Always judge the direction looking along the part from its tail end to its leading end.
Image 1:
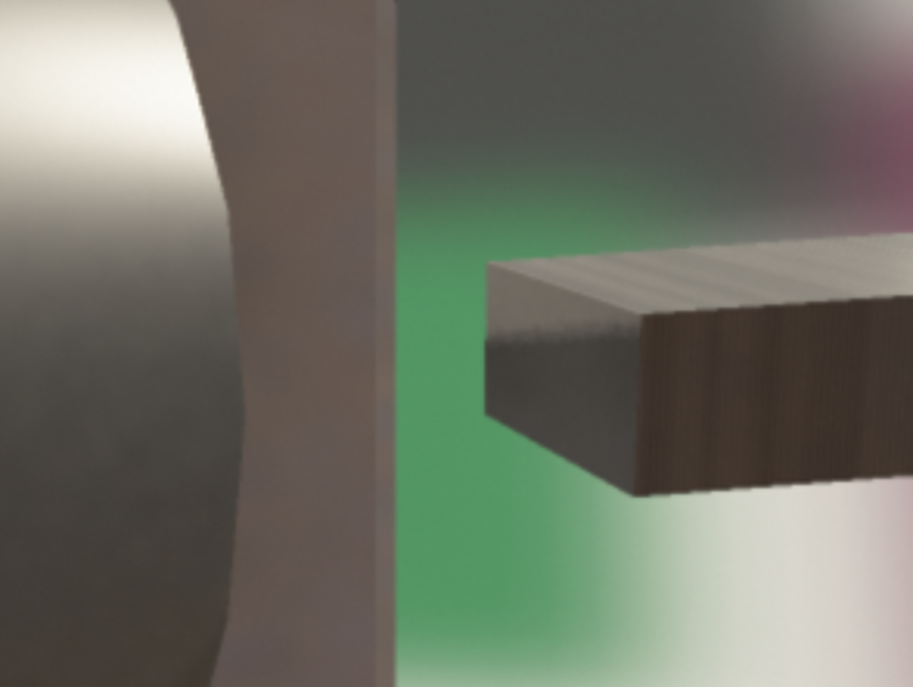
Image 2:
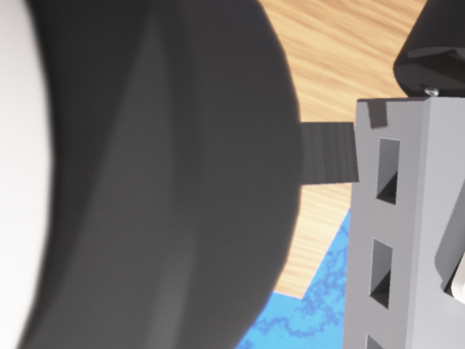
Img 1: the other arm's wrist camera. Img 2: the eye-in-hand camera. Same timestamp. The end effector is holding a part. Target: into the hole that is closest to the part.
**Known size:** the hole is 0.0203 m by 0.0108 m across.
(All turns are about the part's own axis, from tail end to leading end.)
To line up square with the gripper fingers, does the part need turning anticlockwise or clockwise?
Clockwise
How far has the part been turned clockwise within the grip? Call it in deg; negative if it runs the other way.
-6
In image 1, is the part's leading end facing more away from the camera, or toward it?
Toward
